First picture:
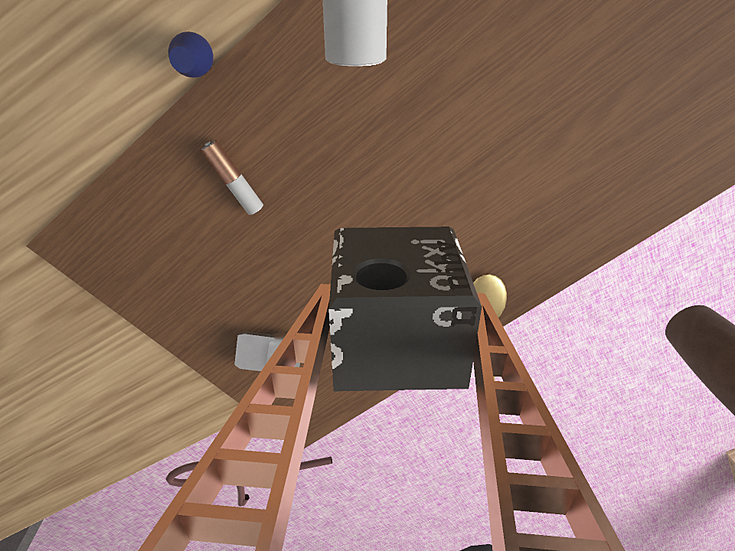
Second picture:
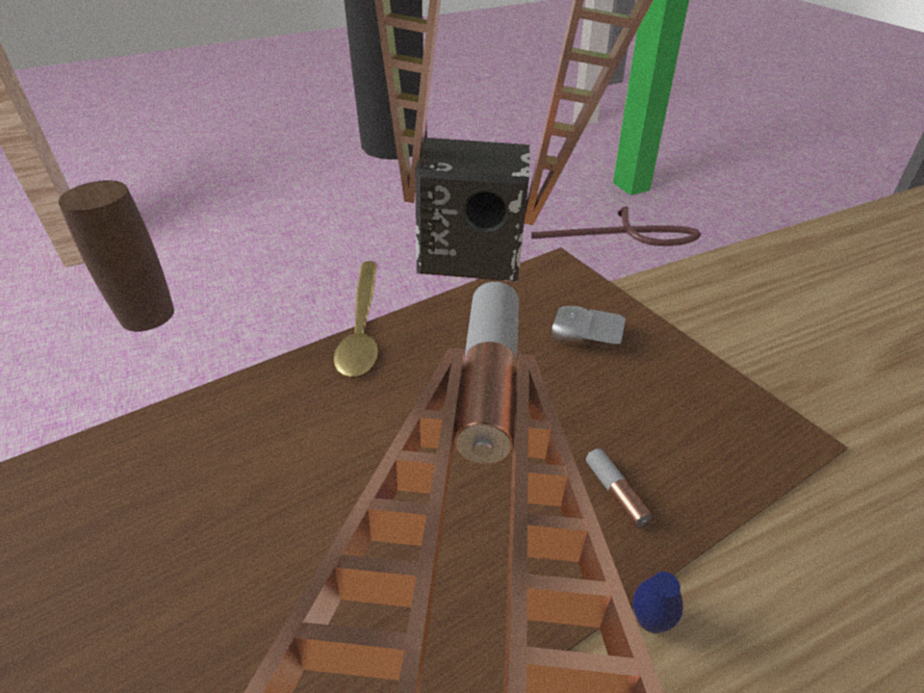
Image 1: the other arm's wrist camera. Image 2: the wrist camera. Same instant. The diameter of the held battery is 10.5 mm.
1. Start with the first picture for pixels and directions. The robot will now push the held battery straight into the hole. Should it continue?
Not yet. Move the held battery 5.1 mm to the right. Then push it straight in.
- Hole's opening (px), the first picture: [381, 273]
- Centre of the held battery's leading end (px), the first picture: [355, 60]
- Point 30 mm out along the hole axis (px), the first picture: [383, 140]
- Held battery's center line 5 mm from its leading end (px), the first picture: [355, 28]
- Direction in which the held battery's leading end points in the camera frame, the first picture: [0.00, 0.84, 0.55]
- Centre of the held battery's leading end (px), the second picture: [495, 300]
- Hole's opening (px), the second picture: [485, 211]
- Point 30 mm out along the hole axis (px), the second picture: [478, 267]
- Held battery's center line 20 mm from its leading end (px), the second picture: [490, 356]
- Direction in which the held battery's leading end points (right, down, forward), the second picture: [0.09, -0.62, 0.78]
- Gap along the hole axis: 44.1 mm
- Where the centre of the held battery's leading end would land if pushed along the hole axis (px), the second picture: [503, 212]
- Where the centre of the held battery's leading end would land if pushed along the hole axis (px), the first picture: [358, 274]
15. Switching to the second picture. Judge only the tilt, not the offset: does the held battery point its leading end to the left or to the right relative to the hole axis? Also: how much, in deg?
0°
